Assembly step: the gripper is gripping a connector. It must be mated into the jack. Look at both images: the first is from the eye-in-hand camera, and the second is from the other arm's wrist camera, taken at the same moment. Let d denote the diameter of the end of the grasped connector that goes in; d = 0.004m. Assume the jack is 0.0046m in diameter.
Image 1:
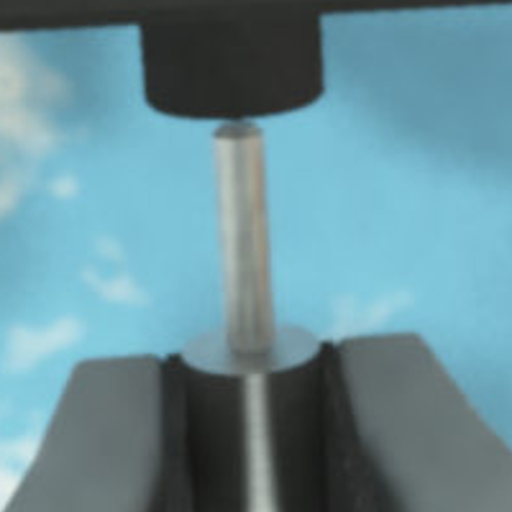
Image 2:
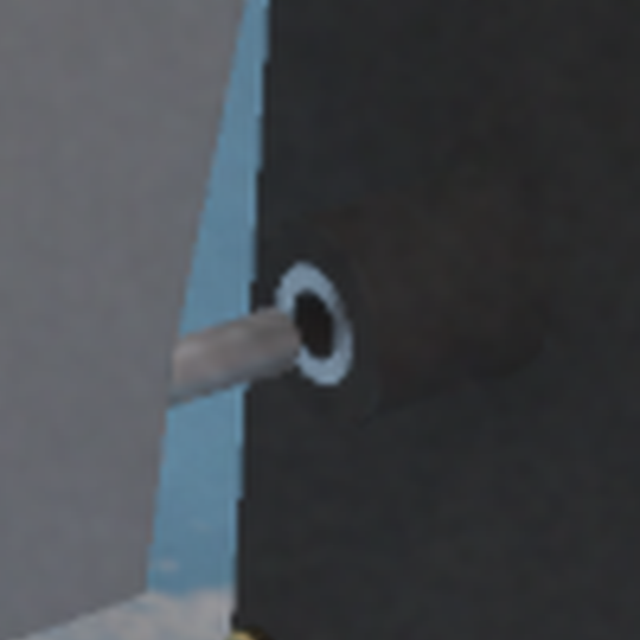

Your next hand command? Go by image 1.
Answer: It's lined up and straight, so slide it straight in.
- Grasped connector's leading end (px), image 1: (237, 124)
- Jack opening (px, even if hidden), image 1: (235, 99)
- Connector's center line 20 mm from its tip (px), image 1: (252, 371)
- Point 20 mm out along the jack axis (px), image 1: (250, 348)
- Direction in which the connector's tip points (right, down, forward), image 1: [-0.03, -0.96, -0.28]
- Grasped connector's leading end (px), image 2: (288, 335)
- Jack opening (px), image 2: (315, 324)
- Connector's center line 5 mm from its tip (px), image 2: (221, 357)
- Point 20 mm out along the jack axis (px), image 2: (39, 412)
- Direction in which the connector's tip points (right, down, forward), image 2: [0.85, -0.28, 0.45]
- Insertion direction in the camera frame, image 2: [0.85, -0.28, 0.45]
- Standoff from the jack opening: 2 mm
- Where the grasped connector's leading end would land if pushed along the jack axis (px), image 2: (314, 327)
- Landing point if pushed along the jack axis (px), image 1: (235, 99)
